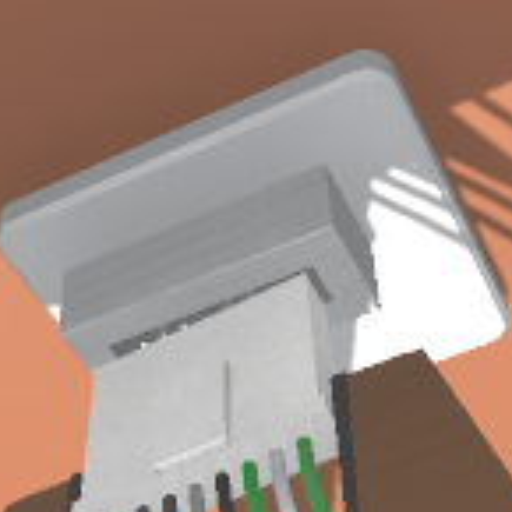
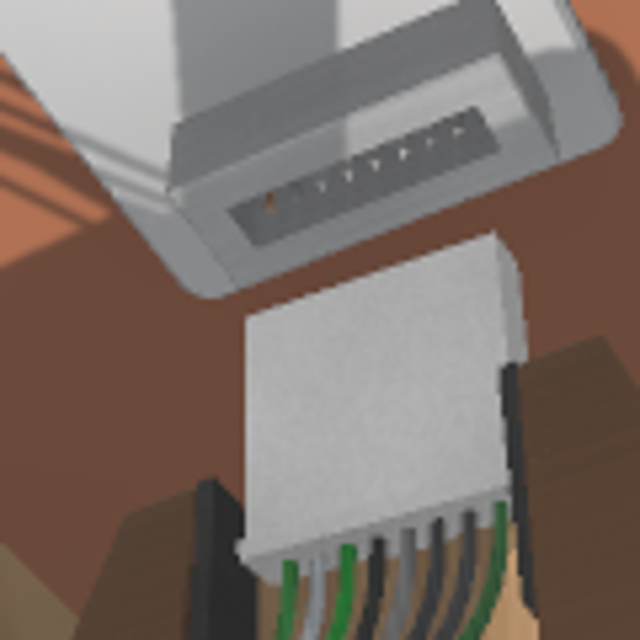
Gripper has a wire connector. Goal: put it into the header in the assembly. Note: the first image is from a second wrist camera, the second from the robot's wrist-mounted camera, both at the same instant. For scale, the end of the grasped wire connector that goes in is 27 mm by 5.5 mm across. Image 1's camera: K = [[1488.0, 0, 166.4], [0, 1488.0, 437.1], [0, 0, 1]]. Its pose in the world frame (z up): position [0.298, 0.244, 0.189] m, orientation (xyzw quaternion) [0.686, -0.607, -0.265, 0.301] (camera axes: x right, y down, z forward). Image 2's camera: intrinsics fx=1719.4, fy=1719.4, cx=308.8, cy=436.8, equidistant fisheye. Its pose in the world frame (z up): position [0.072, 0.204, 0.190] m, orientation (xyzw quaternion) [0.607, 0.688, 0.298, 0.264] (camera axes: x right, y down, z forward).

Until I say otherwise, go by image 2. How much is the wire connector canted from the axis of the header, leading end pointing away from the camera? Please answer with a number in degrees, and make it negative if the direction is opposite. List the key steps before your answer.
Leading end at (379, 288)
20 mm back along its center line: (389, 465)
If it were straight, that would be at (385, 438)
The difference has a component of 30.7 px farther from the camera
At about 7.5 px/mm, that's 30.7 / 7.5 = 4.1 mm
Its back end leans asin(4.1 / 20) = 12° that way, so its leading end points closer to the camera
So: -12
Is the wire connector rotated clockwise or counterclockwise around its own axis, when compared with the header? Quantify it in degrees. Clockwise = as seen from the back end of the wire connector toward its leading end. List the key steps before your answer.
Across its leading end, its midline runs from (259, 329) to (505, 245)
Matched to the header, that would run from (258, 327) to (506, 247)
So it's rolled about 1° counterclockwise
So: 1° counterclockwise
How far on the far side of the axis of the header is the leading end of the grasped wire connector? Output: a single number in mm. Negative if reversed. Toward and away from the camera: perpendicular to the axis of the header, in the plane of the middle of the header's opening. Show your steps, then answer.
Image 2: leading end at (379, 288), header at (362, 179)
Image 1: leading end at (209, 339), header at (219, 323)
Let g be the gap along the axis, d the offset away from image 2's camera, and s the offset to the right in image 2
s ≈ 1.2 mm
In image 2 it looks 10.6 mm out along the axis: 0.62 g + 0.78 d = 10.6
In image 1 it looks 1.7 mm out along the axis: 0.68 g - 0.73 d = 1.7
Solving: g = 9.2 mm, d = 6.3 mm
So: +6.3
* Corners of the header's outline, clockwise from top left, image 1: (107, 346), (313, 265), (333, 300), (131, 377)
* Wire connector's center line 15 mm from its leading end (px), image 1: (209, 413)
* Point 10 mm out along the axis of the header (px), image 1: (221, 381)
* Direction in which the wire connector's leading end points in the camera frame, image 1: [0.02, -0.58, 0.81]
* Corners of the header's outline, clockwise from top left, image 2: (225, 208), (476, 105), (502, 150), (255, 249)
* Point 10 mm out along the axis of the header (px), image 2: (364, 245)
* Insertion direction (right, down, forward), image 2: [0.00, -0.73, 0.68]
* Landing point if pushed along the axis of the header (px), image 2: (376, 227)
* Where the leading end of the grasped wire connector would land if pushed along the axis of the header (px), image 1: (207, 285)
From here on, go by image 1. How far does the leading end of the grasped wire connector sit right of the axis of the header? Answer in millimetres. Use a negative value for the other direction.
-1.2
